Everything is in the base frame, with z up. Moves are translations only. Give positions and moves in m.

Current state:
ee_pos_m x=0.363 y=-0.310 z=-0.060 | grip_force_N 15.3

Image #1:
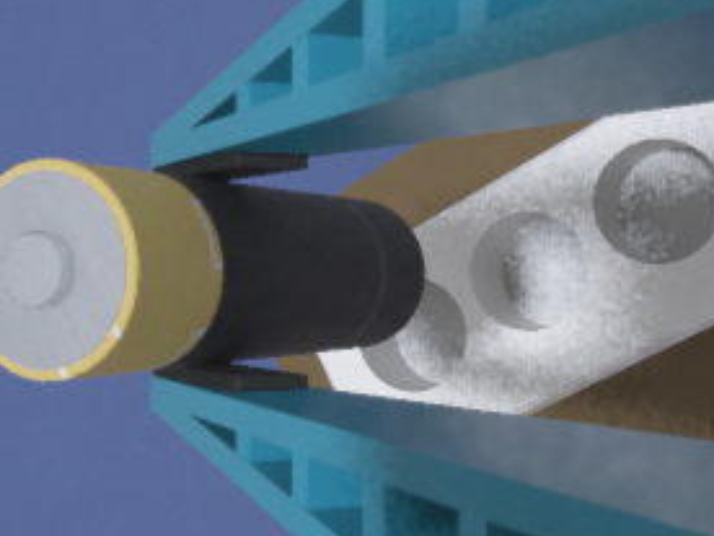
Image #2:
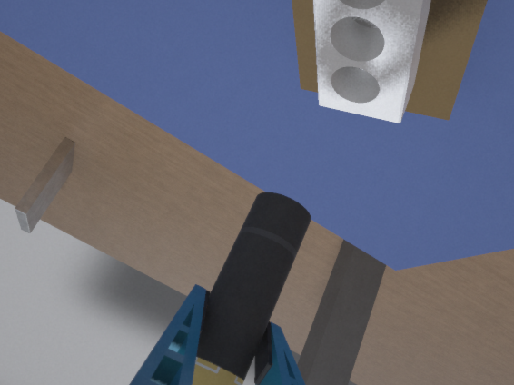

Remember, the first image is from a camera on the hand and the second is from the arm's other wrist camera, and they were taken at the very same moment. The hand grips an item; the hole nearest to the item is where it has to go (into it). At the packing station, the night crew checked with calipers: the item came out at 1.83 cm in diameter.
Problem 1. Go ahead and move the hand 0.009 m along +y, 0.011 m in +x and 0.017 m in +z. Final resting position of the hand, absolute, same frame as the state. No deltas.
x=0.374 y=-0.301 z=-0.043
